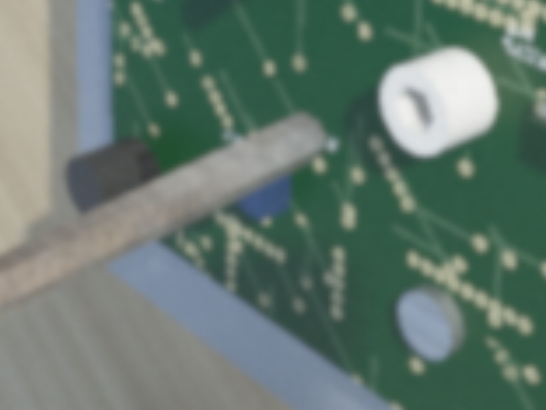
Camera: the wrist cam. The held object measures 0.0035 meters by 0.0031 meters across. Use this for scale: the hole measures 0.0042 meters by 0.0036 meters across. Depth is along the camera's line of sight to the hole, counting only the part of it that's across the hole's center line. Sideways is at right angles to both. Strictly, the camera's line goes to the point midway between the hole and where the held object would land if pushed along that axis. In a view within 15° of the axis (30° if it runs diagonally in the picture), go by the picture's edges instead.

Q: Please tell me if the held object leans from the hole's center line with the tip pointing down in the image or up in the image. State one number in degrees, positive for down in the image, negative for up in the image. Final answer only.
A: -3
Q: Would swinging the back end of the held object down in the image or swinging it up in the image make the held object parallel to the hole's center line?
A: Up
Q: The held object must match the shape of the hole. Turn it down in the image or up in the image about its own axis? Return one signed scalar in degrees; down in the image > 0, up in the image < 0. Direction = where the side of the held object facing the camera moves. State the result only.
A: 0
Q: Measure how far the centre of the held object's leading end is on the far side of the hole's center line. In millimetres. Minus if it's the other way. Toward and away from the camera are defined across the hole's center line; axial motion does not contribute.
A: -1
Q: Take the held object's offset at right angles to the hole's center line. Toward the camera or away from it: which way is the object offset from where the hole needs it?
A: Toward
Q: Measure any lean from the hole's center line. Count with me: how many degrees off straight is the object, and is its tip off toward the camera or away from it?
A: 3 degrees, toward the camera.
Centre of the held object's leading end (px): (312, 134)
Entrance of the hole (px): (414, 110)
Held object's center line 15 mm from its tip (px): (148, 213)
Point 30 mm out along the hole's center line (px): (99, 238)
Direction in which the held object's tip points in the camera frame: [0.79, -0.24, 0.56]
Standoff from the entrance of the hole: 11 mm
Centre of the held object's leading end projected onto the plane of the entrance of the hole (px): (416, 93)
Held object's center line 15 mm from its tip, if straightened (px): (148, 199)
